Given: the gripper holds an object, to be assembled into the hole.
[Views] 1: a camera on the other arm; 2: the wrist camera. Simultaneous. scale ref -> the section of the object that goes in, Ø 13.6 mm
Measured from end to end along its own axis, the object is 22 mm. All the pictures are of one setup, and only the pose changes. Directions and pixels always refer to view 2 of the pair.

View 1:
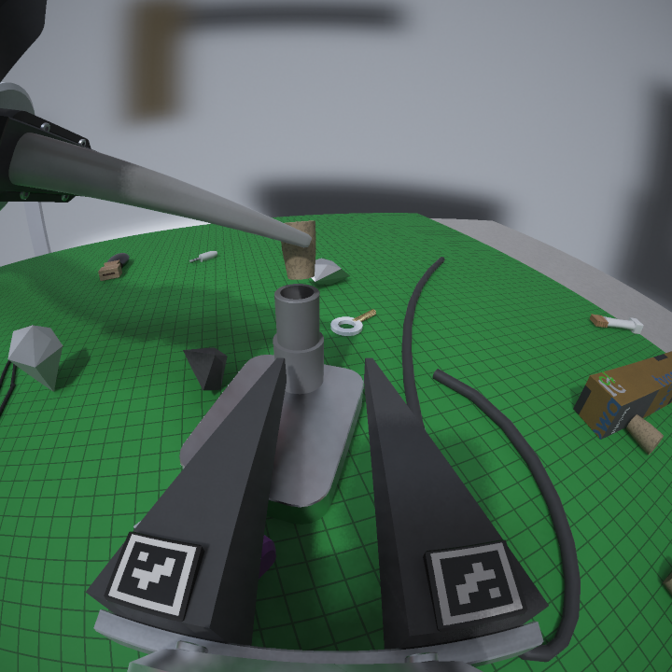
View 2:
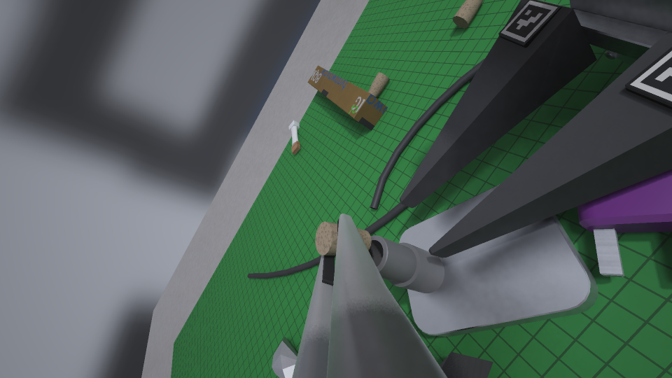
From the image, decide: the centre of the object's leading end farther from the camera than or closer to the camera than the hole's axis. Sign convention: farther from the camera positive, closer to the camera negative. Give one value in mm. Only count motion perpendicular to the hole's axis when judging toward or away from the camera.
-1
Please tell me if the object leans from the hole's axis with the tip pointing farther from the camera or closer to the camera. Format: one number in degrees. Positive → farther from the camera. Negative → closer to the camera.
-4
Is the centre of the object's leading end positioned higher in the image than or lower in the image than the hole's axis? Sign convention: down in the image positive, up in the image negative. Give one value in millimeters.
-4
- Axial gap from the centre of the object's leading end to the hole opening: 9 mm

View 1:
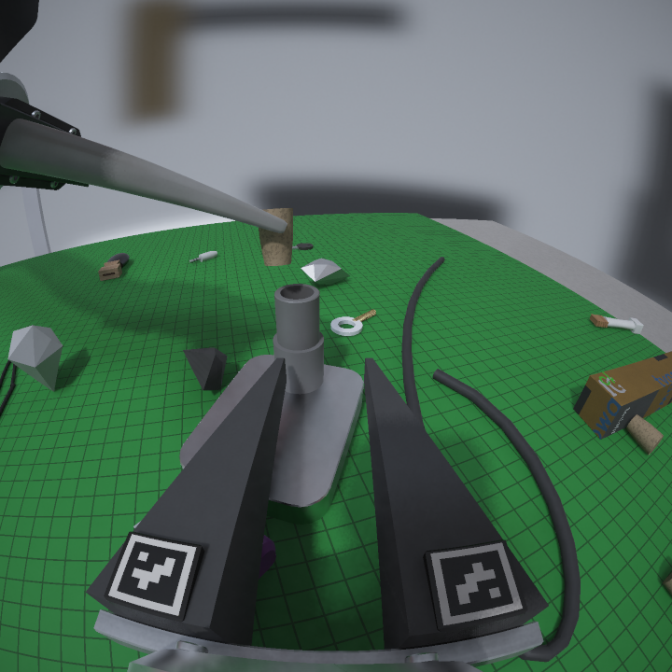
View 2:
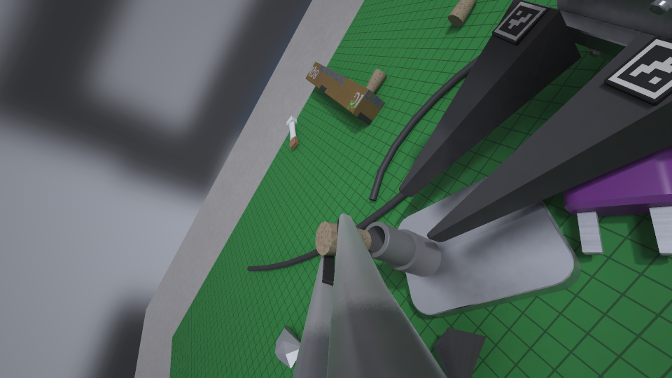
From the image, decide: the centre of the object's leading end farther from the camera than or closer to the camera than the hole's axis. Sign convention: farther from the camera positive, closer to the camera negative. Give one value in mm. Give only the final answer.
-7
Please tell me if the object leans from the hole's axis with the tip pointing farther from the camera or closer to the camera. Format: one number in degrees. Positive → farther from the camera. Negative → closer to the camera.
-5
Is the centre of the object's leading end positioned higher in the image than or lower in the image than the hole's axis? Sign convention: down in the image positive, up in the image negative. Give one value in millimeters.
3
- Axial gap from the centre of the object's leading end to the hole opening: 13 mm

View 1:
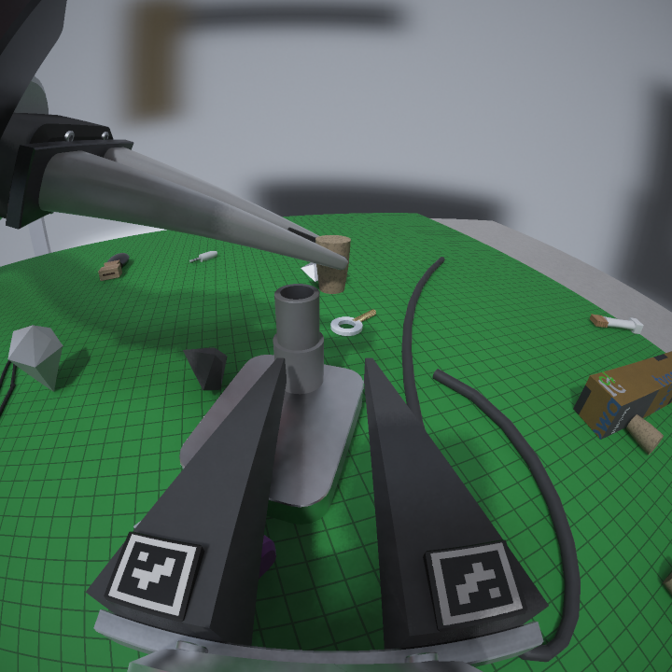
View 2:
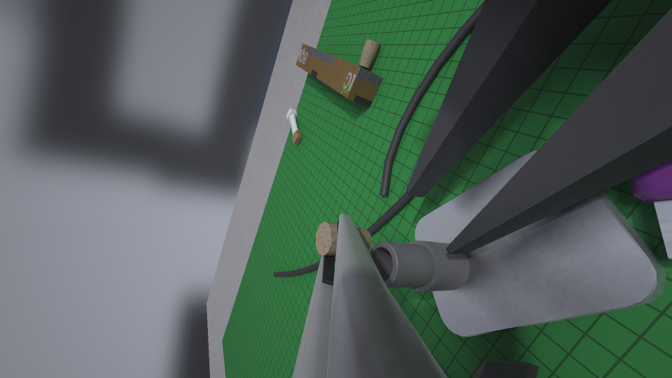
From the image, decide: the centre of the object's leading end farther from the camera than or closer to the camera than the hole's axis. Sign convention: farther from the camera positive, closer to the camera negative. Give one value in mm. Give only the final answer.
12
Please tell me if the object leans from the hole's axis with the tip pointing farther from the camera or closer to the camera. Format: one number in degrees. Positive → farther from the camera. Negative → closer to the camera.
-1
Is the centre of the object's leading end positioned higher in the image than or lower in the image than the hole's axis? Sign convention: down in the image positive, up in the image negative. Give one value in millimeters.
-10
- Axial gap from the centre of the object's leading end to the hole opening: 0 mm

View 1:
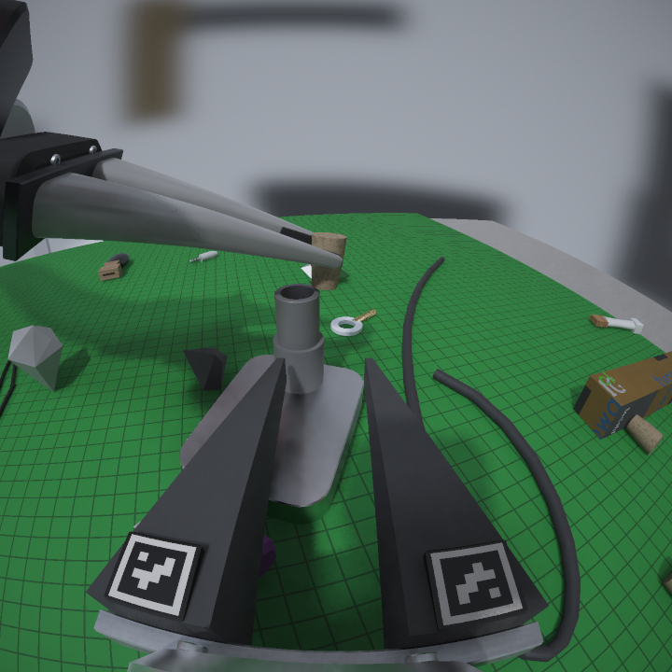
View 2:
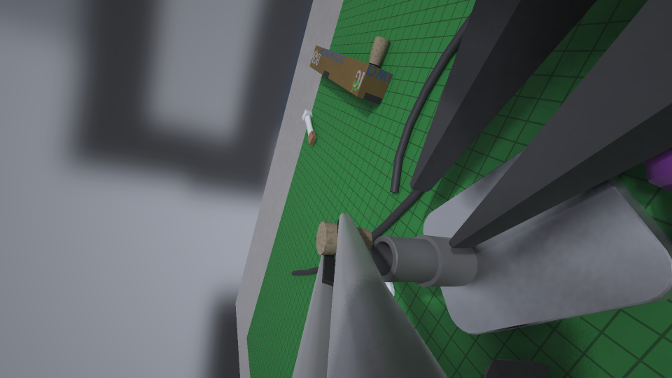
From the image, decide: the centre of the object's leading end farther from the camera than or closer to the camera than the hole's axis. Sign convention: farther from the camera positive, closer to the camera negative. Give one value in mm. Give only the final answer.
10
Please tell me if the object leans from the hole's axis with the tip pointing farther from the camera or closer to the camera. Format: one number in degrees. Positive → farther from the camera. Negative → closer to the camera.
-7
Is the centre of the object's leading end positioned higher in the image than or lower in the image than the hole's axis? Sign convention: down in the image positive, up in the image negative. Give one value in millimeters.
-7
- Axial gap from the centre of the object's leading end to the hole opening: 2 mm

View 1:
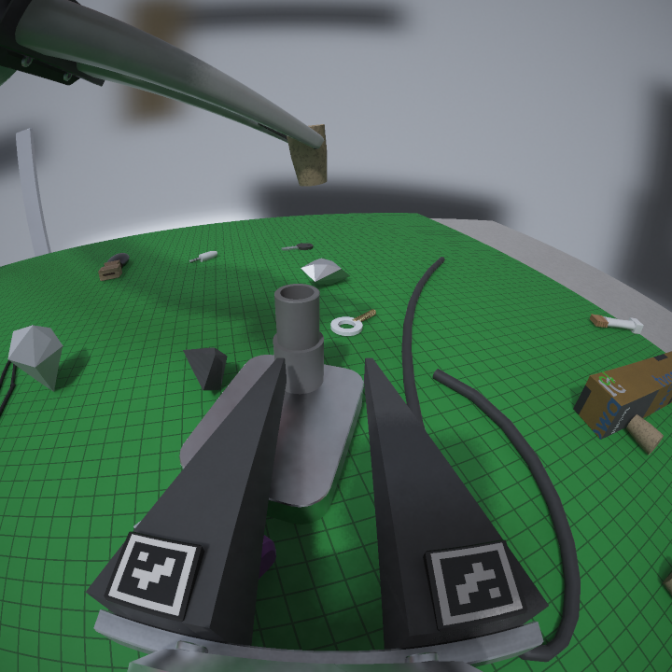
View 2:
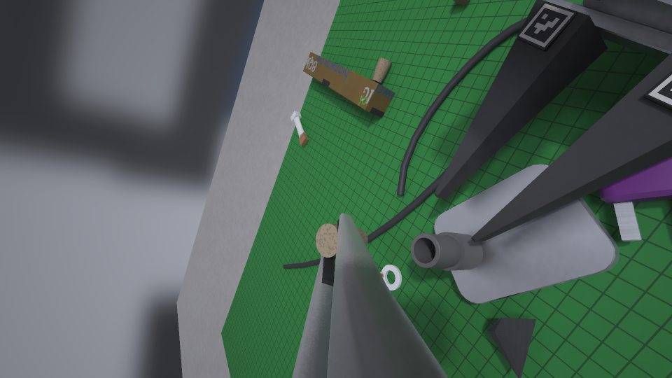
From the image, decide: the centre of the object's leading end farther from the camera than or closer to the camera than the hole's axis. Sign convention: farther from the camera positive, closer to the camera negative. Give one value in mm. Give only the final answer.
6
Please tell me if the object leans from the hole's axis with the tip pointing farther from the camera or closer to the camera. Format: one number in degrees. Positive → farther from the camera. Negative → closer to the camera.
10
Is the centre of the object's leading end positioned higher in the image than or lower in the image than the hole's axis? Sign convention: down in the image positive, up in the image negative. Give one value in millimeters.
-4
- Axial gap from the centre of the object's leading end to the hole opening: 46 mm
